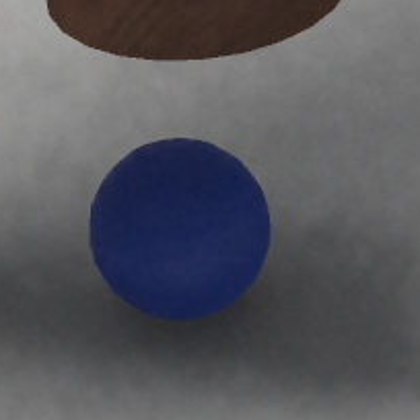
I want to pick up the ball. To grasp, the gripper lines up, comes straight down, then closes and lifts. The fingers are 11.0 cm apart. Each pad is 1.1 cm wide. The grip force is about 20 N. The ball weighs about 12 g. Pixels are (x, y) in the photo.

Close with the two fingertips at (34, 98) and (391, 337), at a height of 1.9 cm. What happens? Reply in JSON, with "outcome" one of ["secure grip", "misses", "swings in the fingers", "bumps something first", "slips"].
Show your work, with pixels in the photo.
Way in: clear.
The fingers overlap it by 1.4 cm from their tips.
Width at the pads: 3.2 cm
Once gripped, the pads press on it about 10° from head-on.
Weight: about 12 g
Center of mass: (180, 228), 0.4 cm horizontally from the middle of where it's gripped
The pads can hold that.
Answer: {"outcome": "secure grip"}
